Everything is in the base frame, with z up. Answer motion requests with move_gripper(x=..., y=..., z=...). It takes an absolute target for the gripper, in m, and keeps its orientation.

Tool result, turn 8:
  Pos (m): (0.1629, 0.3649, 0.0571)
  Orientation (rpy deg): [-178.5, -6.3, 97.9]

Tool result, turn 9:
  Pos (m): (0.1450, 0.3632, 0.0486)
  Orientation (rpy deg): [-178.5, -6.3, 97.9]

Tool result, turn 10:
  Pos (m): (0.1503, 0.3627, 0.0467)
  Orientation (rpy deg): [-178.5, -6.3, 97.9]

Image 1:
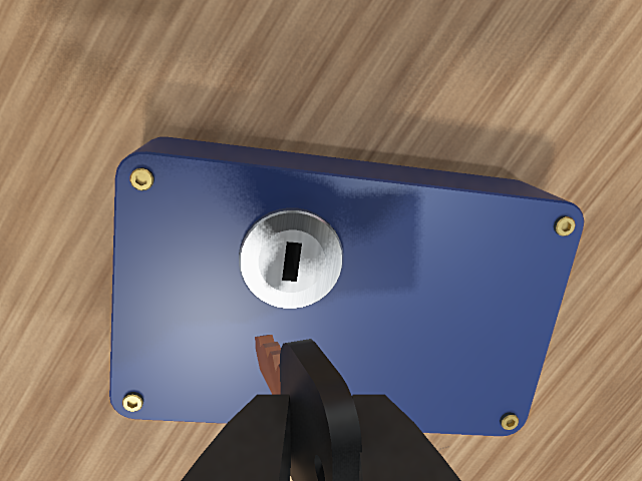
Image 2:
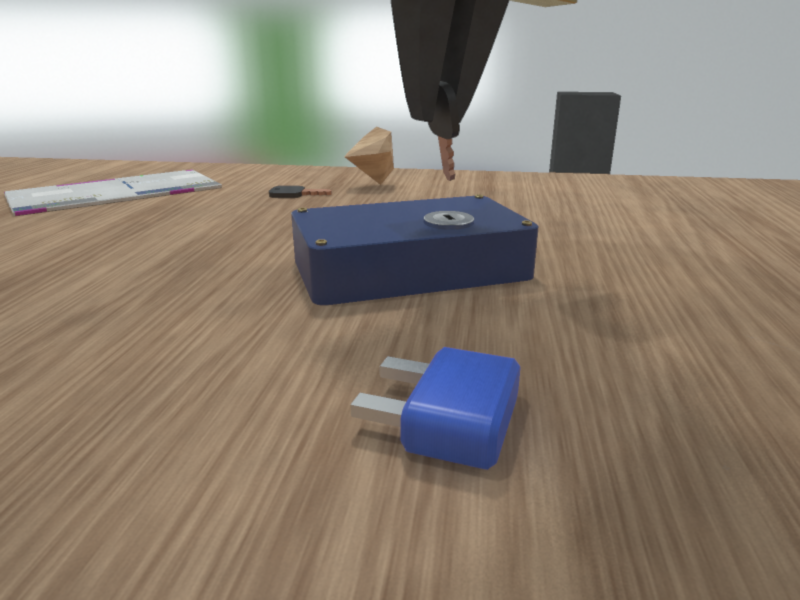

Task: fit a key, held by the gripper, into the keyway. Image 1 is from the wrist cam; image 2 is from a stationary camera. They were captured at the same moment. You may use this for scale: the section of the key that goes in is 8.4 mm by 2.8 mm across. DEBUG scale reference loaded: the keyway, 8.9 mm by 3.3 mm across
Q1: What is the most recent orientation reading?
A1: [-178.5, -6.3, 97.9]
